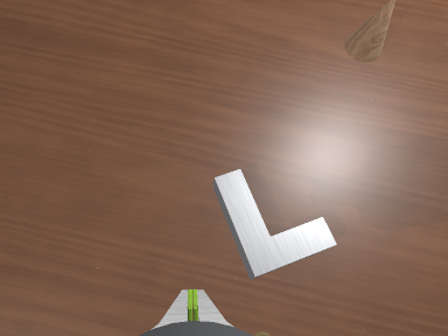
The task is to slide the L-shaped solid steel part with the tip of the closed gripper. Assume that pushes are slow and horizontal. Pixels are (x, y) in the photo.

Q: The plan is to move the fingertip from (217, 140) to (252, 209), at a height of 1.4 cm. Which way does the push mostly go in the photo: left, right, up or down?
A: down

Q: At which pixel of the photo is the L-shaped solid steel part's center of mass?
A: (264, 230)

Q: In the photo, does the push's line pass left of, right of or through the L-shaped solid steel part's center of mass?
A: Through it

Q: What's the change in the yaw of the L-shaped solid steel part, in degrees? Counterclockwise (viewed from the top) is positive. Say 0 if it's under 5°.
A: 0
